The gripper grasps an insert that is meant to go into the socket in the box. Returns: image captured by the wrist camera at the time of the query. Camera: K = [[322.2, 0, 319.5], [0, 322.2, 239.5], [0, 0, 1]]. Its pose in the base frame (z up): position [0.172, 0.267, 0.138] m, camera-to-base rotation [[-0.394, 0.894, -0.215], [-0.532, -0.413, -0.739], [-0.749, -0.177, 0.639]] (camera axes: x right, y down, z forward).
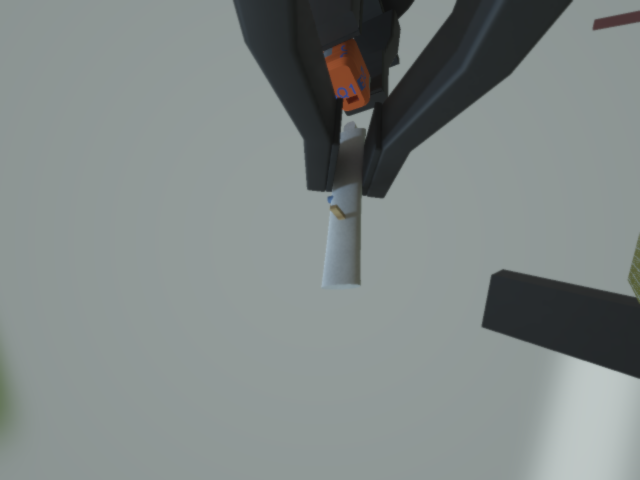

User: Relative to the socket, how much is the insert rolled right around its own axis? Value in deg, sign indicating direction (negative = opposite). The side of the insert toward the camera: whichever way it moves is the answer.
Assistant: 0

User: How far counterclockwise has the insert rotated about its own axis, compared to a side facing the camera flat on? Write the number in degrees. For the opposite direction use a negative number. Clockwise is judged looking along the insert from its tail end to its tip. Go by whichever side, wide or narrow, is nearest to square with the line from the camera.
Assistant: 26

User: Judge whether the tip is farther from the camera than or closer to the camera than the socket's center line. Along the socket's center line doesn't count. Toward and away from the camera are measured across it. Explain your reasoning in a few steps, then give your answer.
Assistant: Tip at x=350, y=123, socket at x=352, y=99
Gap along the axis ≈ 10.6 mm
Pushed straight in, it lands at x=352, y=106
Its miss has a component of 6.7 px farther from the camera
Scale that way ≈ 1.77 px/mm
Offset = 6.7 / 1.77 = 3.8 mm
Answer: farther

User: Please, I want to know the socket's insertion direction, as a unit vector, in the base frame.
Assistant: [-0.93, 0.00, 0.37]

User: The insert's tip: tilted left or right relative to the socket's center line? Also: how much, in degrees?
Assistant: 0°

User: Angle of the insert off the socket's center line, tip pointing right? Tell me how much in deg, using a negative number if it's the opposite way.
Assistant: 0

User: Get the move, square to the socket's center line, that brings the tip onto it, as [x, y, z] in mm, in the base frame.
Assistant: [-0.7, 3.3, -1.8]

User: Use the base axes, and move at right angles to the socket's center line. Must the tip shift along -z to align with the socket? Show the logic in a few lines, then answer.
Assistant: Move right ≈ 0.1 mm, along [-0.32, -0.50, -0.80]
Move farther from the camera ≈ -3.8 mm, along [0.19, -0.86, 0.47]
z: 0.1 × -0.8 + -3.8 × 0.47 = -1.9 mm
Answer: yes

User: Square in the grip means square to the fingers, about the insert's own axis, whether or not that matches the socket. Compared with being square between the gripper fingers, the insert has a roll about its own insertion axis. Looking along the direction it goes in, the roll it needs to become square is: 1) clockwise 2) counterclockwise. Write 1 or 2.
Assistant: 1

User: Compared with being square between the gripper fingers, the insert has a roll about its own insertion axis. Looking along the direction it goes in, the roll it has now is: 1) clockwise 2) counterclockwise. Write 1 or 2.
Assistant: 2
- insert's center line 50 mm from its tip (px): x=344, y=217
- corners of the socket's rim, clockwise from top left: x=345, y=98, x=357, y=94, x=359, y=100, x=348, y=104
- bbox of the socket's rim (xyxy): [345, 94, 359, 104]
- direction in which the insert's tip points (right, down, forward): [0.09, -0.90, 0.44]
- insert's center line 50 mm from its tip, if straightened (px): x=344, y=217
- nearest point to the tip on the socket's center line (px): x=351, y=116
